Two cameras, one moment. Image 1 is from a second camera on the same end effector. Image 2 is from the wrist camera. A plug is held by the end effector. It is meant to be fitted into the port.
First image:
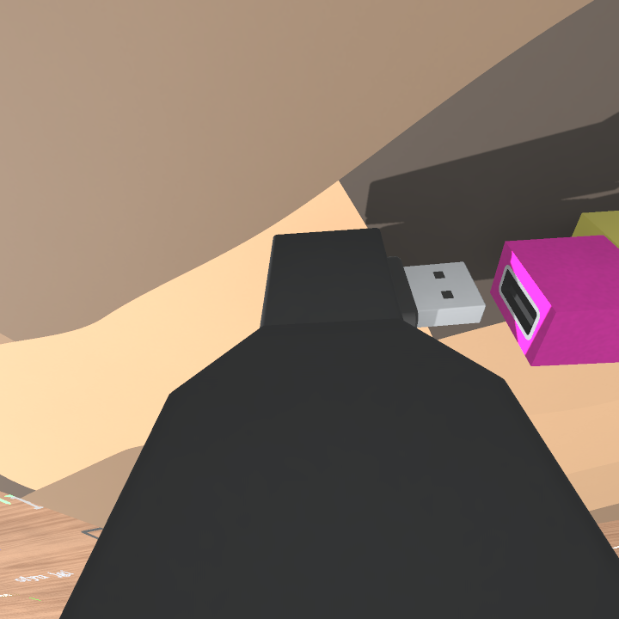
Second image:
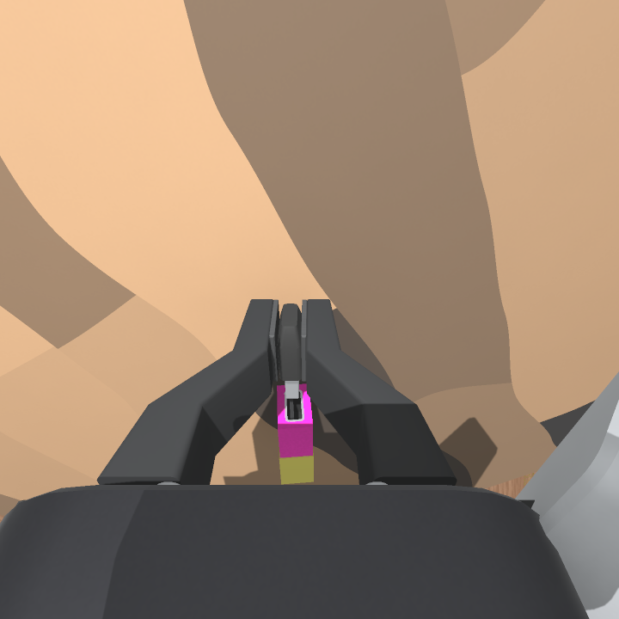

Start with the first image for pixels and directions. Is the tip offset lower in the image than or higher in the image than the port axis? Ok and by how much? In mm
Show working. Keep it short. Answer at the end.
Tip at (472, 290), port at (517, 300)
Gap along the axis ≈ 6.7 mm
Pushed straight in, it lands at (509, 288)
Its miss has a component of 12.3 px toward the top of the picture
Scale that way ≈ 5.57 px/mm
Offset = 12.3 / 5.57 = 2.2 mm
Final answer: 2.2 mm higher
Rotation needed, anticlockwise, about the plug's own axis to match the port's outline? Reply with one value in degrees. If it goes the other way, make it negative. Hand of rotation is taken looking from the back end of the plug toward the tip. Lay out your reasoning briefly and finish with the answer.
Across its tip, its midline runs from (461, 269) to (483, 314)
Matched to the port, that would run from (461, 271) to (484, 312)
So it's rolled about 5° clockwise
Final answer: +5
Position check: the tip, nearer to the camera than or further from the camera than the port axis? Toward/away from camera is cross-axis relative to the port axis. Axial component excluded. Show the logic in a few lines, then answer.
The first image: tip at (472, 290), port at (517, 300)
The second image: tip at (292, 385), port at (294, 405)
Let g be the gap along the axis, d the offset away from the first image's camera, and s the offset downward in the first image
s ≈ -2.2 mm
In the first image it looks 7.2 mm out along the axis: 0.9 g + 0.43 d + 0.01 s = 7.2
In the second image it looks -0.2 mm across the axis (right is positive): -0.67 d - 0.74 s = -0.2
Solving: g = 6.7 mm, d = 2.7 mm
Final answer: Further
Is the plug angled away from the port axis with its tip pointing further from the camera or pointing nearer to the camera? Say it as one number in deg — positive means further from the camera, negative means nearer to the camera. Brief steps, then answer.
If it were straight, the plug would be seen about 70° from end-on
It's seen about 69° from end-on
Its back end leans 70 - 69 = 1° nearer to the camera, so its tip points further from the camera
Final answer: +1
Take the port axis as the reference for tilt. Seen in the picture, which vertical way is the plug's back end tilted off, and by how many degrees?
Down, 2°
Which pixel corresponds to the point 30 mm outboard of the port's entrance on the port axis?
(346, 310)
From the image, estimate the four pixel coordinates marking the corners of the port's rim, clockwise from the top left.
(507, 267), (538, 313), (528, 336), (500, 289)
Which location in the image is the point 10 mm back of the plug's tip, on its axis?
(417, 295)
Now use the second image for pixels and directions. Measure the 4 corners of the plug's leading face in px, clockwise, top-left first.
(287, 372), (299, 372), (298, 398), (285, 398)
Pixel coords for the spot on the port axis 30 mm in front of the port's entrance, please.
(291, 343)
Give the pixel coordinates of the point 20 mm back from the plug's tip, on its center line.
(291, 345)
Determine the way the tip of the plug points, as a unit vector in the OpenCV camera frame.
[0.00, 0.77, 0.63]
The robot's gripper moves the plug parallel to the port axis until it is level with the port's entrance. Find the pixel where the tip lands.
(293, 397)
